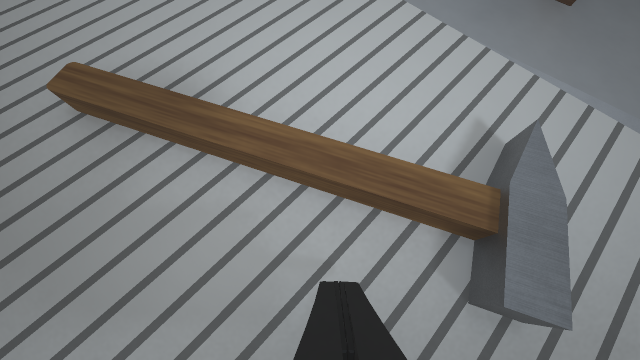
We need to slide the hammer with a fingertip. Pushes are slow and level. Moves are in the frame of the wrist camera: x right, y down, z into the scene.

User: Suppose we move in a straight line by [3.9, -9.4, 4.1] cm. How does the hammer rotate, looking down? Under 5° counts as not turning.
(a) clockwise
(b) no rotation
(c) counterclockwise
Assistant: a
